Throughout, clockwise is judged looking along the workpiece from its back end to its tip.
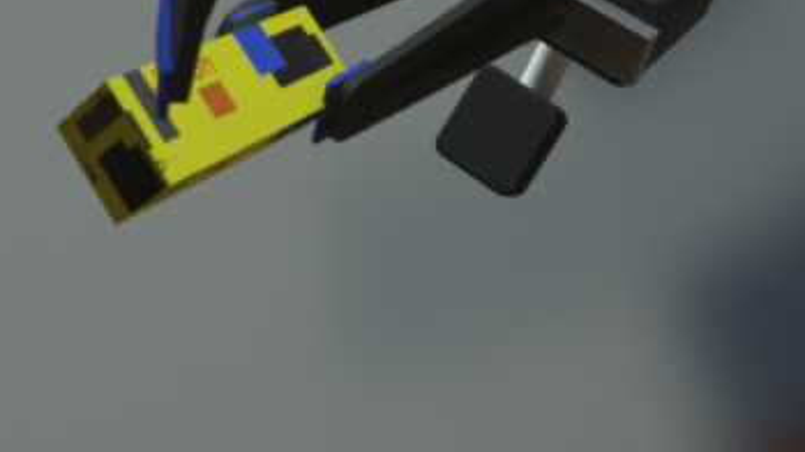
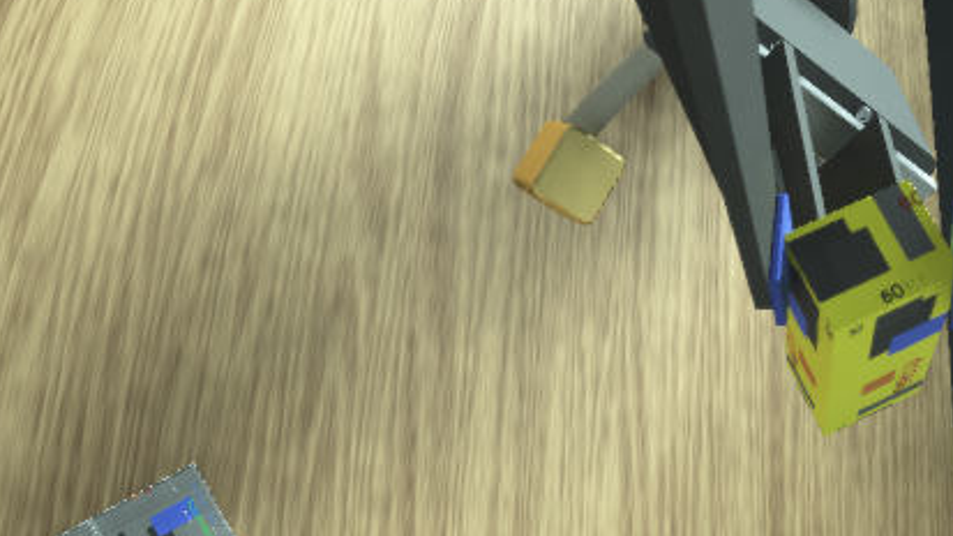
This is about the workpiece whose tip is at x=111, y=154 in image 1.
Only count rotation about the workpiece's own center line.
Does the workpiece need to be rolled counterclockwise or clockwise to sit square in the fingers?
Clockwise
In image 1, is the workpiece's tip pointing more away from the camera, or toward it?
Toward
